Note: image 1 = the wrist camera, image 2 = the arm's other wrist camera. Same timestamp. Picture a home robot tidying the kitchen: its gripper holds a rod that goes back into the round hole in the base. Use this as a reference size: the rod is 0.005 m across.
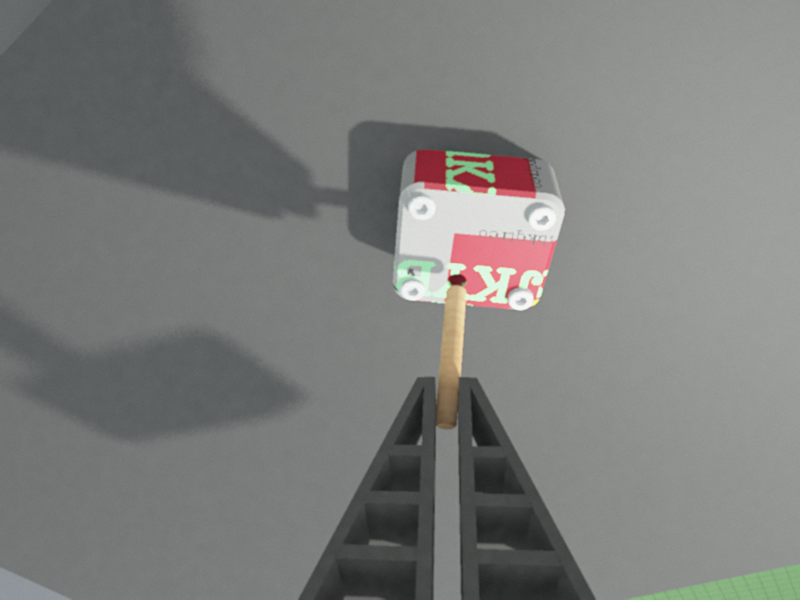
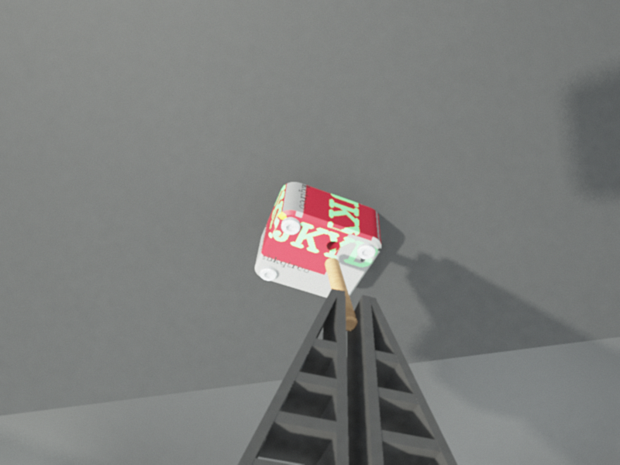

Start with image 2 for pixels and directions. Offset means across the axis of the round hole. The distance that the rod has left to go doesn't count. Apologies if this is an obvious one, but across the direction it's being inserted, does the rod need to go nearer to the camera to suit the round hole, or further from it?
nearer

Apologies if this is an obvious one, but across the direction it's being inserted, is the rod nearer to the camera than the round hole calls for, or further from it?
further

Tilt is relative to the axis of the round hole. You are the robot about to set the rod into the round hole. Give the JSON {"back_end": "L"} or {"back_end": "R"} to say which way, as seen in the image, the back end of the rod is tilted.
{"back_end": "R"}

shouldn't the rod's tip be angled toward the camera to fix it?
yes

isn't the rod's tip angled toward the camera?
no
